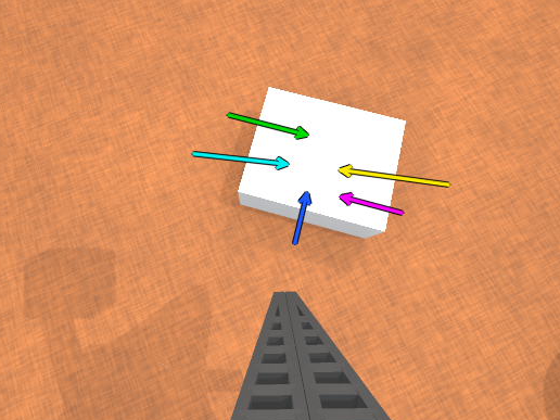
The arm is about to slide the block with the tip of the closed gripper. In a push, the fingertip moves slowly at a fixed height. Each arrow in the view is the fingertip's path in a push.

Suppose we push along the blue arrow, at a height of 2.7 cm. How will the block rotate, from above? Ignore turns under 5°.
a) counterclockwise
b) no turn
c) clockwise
b
